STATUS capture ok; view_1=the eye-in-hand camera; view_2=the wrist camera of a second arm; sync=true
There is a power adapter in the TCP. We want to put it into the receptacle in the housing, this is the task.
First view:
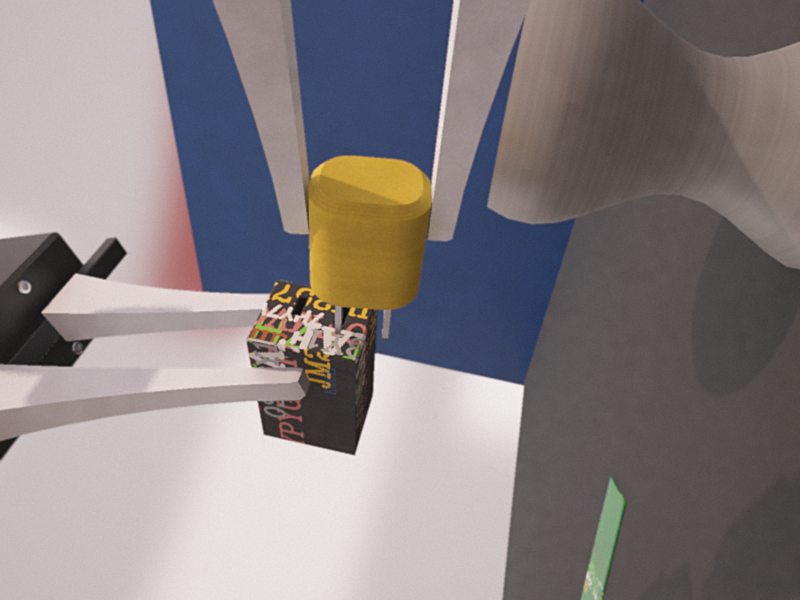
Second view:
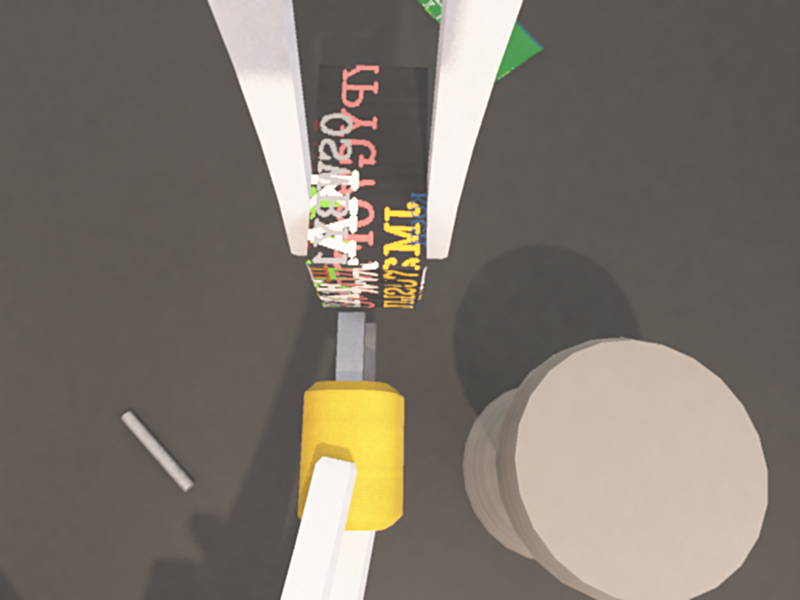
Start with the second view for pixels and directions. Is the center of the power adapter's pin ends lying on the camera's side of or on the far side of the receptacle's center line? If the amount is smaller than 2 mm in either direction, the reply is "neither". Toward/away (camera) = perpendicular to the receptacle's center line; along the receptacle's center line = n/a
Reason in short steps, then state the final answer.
The second view: tip at (358, 317), receptacle at (384, 291)
The first view: tip at (362, 328), receptacle at (321, 309)
Let g be the gap along the axis, d the offset away from the second view's camera, and s the offset to the right in the second view
s ≈ -5.9 mm
In the second view it looks 6.6 mm out along the axis: 0.96 g + 0.29 d + 0.01 s = 6.6
In the first view it looks 10.7 mm across the axis (right is positive): 0.93 d + 0.36 s = 10.7
Solving: g = 2.8 mm, d = 13.8 mm
Answer: far side

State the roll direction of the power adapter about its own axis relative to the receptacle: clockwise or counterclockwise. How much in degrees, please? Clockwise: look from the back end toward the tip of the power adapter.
11° counterclockwise
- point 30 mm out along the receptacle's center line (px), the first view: (317, 226)
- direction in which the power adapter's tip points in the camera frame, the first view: [-0.08, 0.70, 0.71]
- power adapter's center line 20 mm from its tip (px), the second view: (355, 399)
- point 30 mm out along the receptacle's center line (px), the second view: (380, 425)
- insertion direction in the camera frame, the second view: [0.02, -0.96, 0.28]
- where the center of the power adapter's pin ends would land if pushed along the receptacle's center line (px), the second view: (358, 306)
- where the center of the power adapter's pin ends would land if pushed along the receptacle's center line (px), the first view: (361, 335)

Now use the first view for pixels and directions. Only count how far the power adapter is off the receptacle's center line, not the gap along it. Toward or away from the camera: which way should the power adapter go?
Away from the camera
